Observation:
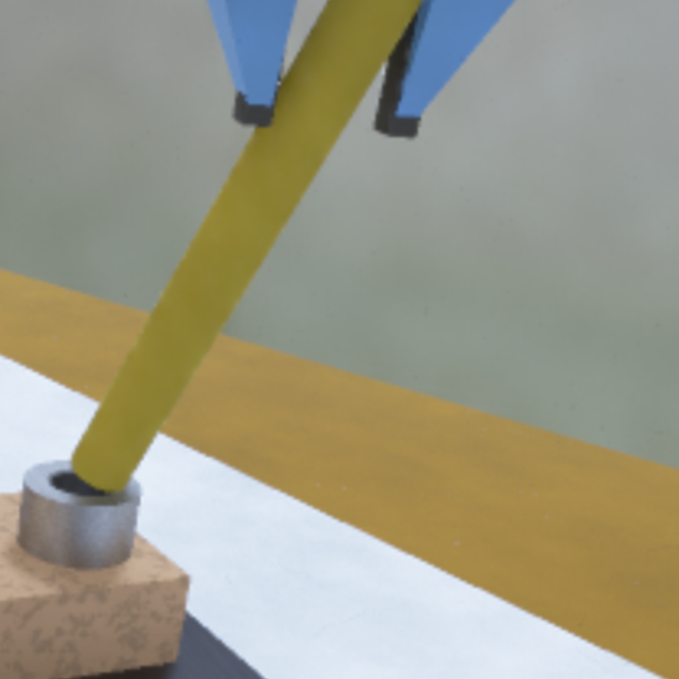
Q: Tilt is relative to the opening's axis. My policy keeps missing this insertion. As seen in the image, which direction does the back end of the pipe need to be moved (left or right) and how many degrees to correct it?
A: Left, 20 degrees
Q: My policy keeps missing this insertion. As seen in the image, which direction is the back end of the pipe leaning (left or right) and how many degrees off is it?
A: Right, 20 degrees
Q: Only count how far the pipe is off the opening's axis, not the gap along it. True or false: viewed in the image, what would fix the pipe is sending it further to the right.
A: False
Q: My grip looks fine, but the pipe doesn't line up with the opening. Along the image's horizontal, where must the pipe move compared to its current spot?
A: To the left of it.
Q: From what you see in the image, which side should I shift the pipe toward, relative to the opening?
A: The left
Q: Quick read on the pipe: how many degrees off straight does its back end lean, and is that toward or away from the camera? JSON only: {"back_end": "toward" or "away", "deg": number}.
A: {"back_end": "toward", "deg": 10}
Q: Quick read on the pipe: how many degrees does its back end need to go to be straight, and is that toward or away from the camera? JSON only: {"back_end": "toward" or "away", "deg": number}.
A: {"back_end": "away", "deg": 10}
